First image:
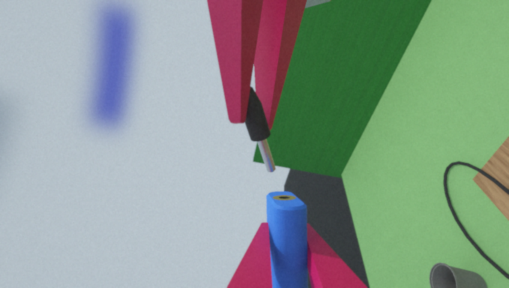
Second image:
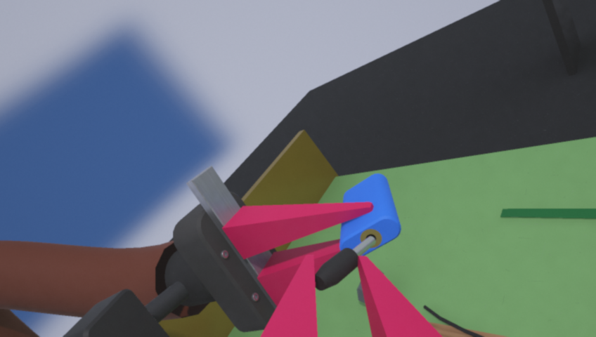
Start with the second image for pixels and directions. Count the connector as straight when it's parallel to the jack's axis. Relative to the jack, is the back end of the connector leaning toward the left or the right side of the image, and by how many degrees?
Toward the left side, 31 degrees

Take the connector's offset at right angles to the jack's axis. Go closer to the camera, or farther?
Farther.
